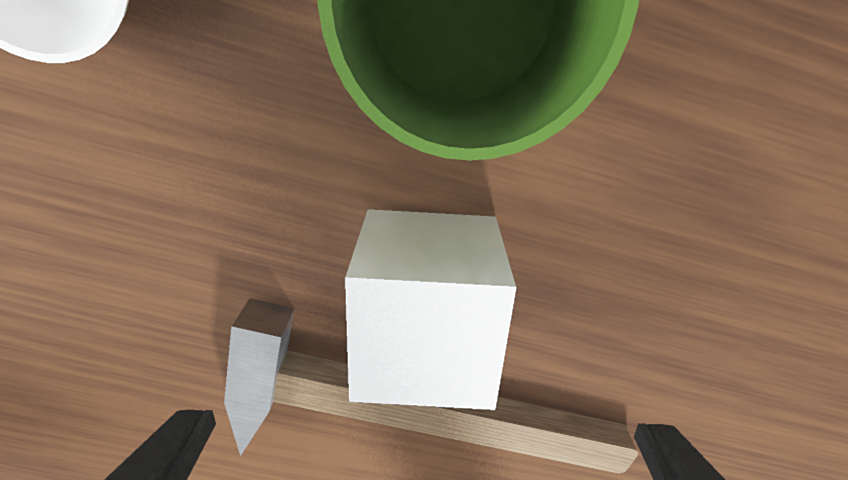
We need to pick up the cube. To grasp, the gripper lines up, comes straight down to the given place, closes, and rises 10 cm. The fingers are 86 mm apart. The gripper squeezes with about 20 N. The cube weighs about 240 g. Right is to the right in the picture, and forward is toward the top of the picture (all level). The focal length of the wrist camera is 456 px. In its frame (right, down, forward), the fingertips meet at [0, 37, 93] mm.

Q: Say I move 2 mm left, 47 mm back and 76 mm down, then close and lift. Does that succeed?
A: No.

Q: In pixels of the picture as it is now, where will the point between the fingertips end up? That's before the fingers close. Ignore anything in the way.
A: [423, 350]
